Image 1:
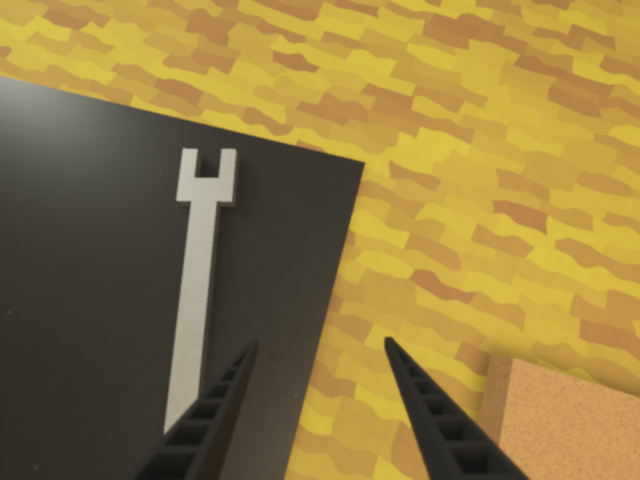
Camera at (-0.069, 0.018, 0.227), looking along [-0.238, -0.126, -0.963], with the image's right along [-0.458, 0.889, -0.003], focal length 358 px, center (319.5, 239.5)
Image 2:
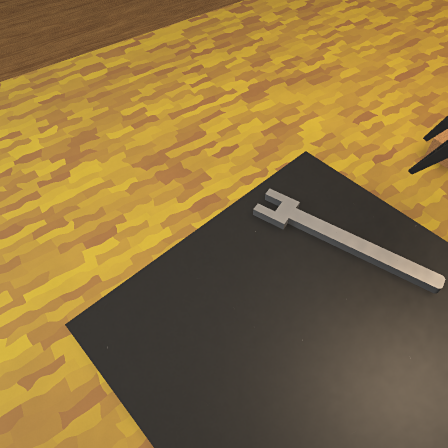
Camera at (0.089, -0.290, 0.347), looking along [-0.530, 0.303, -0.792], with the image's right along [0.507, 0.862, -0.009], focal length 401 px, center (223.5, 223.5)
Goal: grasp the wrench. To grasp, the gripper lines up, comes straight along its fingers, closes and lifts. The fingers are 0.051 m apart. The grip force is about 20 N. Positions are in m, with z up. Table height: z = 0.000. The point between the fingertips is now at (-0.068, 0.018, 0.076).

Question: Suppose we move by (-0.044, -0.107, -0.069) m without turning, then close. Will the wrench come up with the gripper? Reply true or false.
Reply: true

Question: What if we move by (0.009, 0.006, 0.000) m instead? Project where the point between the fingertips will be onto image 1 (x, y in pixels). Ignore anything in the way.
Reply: (325, 371)

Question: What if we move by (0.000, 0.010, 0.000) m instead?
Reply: (343, 355)

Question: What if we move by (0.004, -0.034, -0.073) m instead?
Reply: (269, 321)

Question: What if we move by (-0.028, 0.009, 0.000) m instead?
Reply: (370, 292)
